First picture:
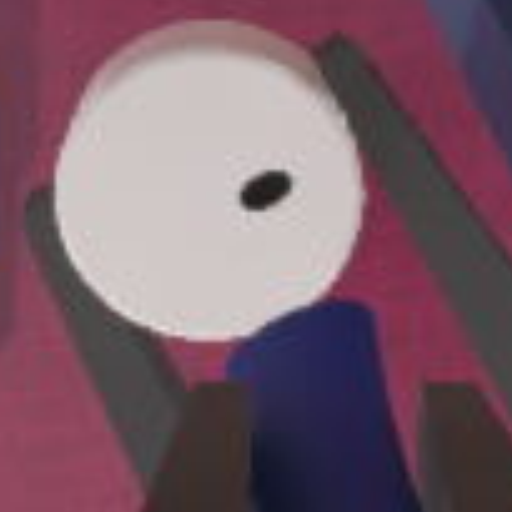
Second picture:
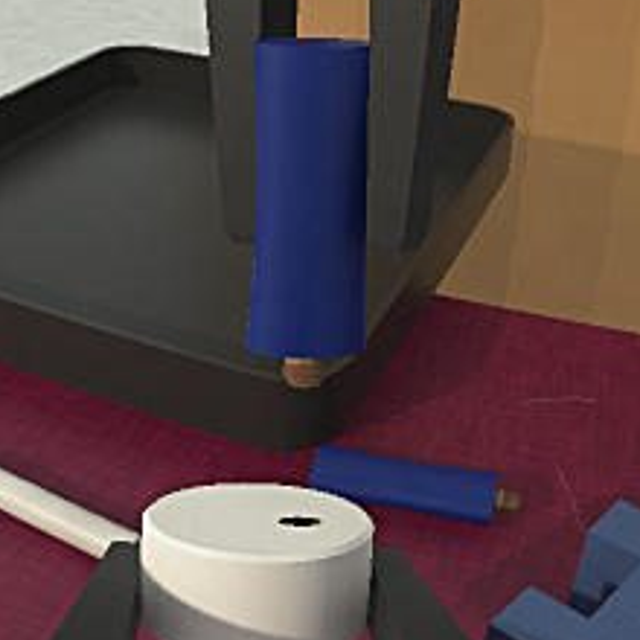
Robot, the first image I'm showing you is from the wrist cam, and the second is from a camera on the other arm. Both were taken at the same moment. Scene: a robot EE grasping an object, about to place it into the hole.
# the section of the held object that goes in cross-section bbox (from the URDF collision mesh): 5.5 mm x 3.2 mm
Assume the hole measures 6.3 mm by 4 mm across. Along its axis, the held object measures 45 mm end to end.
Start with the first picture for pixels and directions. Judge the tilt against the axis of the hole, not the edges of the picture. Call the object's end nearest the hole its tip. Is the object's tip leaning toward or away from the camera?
It's leaning toward the camera.

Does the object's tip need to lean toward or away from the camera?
It needs to lean away from the camera.
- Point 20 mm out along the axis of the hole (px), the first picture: [266, 248]
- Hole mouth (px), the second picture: [300, 521]
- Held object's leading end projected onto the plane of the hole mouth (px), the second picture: [296, 538]
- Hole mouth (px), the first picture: [265, 190]

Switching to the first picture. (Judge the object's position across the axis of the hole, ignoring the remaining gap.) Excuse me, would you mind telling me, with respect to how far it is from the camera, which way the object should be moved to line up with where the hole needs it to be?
Nearer the camera
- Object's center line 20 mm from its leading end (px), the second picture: [311, 239]

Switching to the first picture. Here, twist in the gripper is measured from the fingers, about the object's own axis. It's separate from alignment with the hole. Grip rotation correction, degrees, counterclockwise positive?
-31°

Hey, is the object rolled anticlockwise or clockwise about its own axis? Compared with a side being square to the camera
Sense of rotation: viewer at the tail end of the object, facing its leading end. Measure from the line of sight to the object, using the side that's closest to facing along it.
Anticlockwise
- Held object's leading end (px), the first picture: [292, 320]

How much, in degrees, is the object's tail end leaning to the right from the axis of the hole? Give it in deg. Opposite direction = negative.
5

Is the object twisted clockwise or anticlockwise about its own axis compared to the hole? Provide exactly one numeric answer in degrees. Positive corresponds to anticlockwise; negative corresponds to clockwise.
3

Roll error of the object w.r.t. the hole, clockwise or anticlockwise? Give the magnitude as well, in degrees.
3 degrees anticlockwise
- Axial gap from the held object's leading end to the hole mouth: 22 mm
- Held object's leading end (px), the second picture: [304, 383]
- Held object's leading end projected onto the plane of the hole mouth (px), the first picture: [289, 250]

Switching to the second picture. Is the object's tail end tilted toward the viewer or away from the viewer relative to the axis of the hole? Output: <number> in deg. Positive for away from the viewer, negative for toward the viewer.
-13

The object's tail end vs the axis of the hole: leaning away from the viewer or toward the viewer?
Toward
